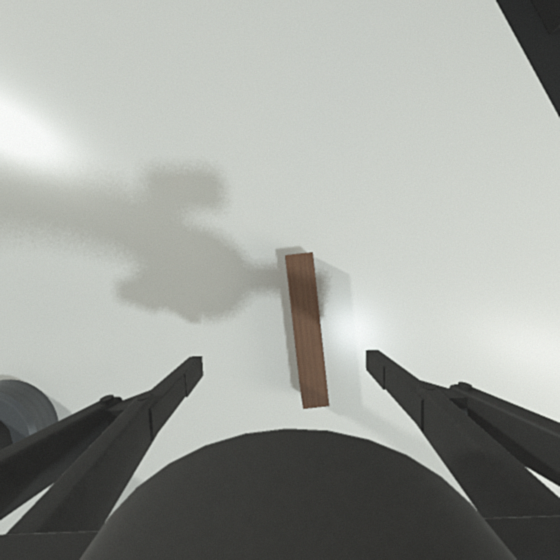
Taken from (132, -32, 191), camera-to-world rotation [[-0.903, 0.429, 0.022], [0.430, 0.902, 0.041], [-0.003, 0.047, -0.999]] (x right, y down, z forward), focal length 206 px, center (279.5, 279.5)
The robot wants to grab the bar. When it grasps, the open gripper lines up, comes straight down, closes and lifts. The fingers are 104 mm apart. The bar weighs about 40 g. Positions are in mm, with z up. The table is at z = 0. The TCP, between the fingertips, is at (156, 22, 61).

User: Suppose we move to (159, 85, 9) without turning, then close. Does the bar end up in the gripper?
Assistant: Yes.
